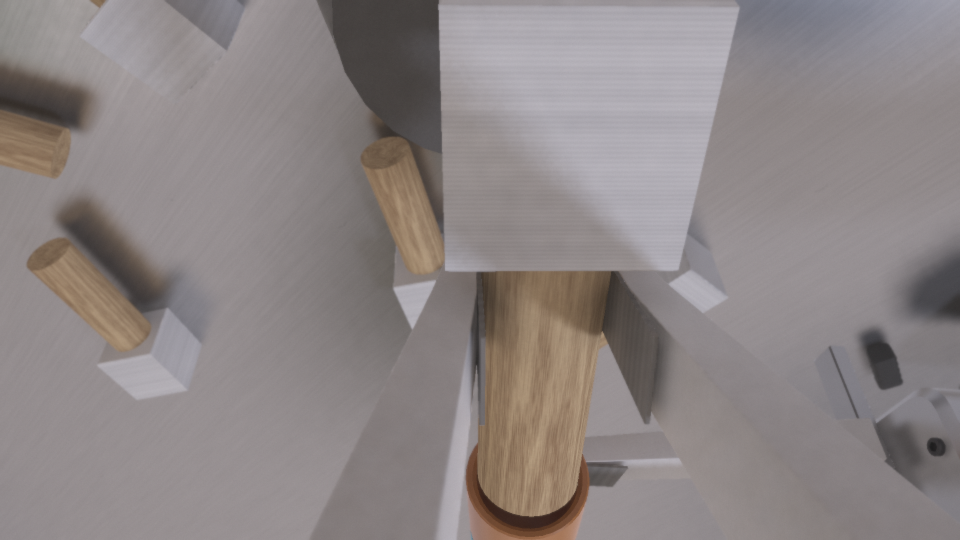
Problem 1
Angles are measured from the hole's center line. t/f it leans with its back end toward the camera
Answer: false

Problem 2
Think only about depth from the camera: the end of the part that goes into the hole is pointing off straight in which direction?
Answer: Toward the camera

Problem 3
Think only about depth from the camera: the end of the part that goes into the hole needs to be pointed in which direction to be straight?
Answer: Away from the camera
